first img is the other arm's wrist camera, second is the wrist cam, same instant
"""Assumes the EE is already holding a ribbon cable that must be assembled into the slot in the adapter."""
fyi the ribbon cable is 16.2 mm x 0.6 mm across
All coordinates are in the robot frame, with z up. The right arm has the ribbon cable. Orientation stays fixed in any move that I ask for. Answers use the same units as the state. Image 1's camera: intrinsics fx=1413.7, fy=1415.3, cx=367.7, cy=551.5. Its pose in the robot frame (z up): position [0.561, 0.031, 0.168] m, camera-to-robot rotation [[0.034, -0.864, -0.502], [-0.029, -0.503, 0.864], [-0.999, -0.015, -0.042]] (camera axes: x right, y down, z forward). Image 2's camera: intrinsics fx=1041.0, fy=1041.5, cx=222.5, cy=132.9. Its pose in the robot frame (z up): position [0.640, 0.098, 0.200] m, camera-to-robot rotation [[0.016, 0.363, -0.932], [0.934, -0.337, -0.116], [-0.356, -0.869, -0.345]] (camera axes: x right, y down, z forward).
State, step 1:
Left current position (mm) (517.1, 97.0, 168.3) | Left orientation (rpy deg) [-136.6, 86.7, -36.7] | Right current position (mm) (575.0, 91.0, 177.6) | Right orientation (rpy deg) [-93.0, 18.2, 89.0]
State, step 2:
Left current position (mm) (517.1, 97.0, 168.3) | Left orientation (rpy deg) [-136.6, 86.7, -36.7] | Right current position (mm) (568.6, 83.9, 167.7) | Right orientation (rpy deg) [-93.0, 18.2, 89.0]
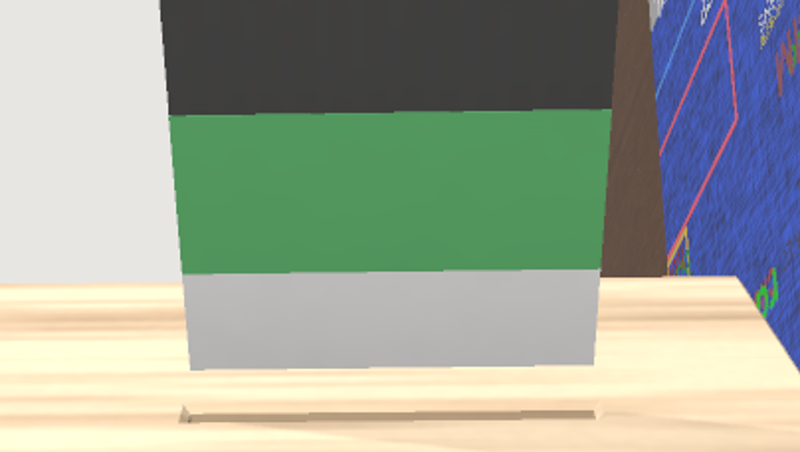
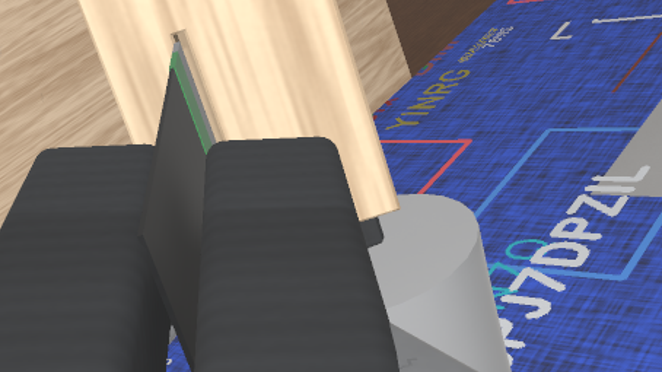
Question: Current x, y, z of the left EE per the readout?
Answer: (517.1, 97.0, 168.3)
